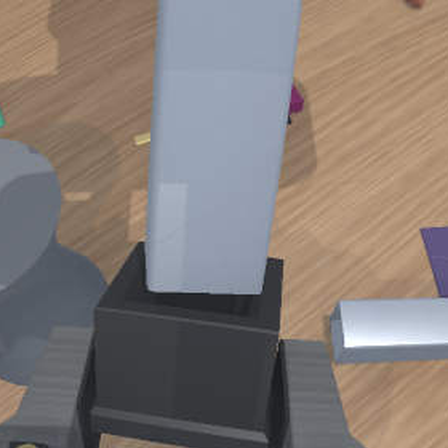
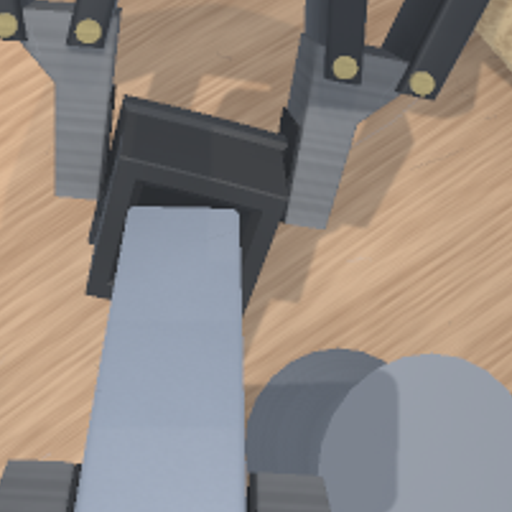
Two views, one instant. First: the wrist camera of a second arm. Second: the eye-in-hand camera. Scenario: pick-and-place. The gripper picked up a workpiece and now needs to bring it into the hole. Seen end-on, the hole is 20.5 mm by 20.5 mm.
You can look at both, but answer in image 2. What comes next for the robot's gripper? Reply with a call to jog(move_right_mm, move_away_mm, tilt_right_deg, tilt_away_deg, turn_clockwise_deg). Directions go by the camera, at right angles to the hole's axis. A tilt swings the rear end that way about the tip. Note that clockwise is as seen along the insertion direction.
jog(0.0, 0.0, 1, 2, 15)
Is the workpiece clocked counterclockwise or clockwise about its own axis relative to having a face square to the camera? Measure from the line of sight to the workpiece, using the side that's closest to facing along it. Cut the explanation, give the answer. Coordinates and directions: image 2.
Counterclockwise
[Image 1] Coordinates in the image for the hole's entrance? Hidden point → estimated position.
[199, 279]
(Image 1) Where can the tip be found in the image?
[199, 266]
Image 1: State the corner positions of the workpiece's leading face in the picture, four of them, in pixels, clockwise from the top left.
[144, 242], [243, 246], [263, 295], [147, 291]
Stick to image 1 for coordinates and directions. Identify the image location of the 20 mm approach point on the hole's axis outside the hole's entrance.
[206, 176]
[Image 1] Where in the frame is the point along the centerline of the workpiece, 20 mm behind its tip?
[209, 163]
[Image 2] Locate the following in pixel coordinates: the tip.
[182, 255]
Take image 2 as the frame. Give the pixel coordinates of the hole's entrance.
[182, 248]
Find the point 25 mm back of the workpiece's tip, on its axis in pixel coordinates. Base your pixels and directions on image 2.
[177, 329]
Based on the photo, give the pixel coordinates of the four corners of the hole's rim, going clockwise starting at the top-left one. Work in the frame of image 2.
[142, 188], [251, 216], [220, 303], [117, 279]
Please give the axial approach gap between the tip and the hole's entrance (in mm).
2.6
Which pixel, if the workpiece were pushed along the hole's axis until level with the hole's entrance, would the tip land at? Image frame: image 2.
[183, 248]
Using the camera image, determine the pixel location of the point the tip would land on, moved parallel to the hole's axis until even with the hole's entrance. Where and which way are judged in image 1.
[198, 279]
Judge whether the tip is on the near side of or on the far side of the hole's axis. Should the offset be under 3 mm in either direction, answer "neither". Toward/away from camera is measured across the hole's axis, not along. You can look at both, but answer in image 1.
neither
